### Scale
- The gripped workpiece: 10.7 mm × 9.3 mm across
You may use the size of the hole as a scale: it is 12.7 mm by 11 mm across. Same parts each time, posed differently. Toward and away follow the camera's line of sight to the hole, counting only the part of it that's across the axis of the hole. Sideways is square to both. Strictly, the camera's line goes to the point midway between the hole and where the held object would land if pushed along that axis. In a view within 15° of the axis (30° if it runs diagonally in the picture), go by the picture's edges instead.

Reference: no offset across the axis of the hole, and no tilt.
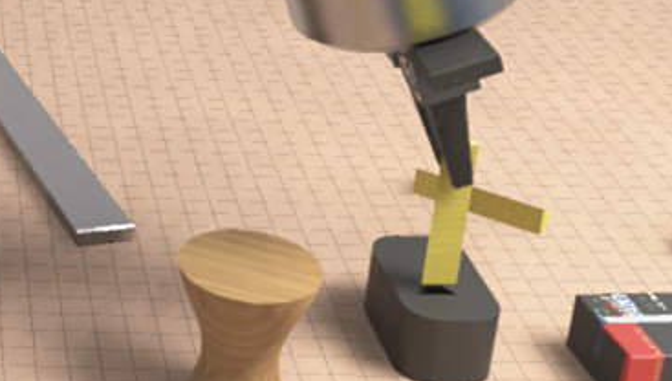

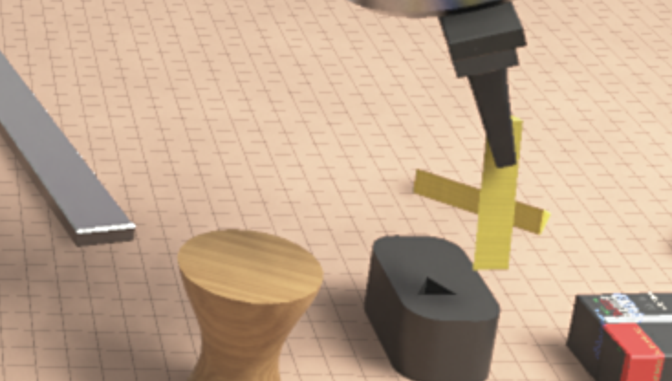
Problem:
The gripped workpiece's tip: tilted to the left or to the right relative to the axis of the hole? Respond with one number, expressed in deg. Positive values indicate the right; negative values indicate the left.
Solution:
4
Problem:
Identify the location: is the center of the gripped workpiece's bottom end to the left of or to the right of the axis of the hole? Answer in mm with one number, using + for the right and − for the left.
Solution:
14.2
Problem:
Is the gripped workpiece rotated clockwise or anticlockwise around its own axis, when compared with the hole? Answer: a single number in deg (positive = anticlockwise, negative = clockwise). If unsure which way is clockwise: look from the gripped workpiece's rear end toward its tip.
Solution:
-2
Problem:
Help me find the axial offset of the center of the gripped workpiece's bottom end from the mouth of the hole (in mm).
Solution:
14.2

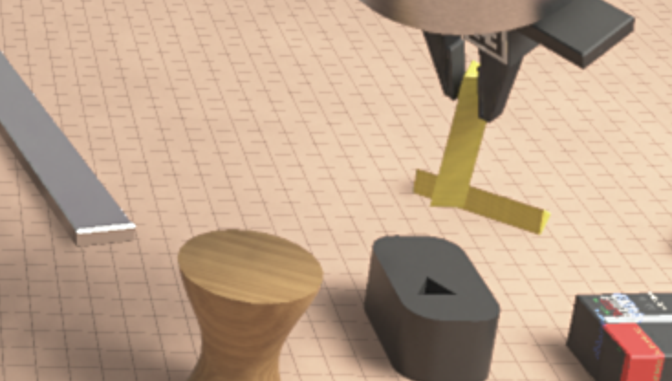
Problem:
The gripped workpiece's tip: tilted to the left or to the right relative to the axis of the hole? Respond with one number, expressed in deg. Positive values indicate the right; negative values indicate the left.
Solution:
-5
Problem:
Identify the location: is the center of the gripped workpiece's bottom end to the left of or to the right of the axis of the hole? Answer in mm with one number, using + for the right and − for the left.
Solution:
-1.4
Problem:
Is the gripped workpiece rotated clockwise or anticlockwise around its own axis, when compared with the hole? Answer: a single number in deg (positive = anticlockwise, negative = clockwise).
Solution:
0
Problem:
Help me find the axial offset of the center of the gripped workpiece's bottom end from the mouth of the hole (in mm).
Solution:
26.8
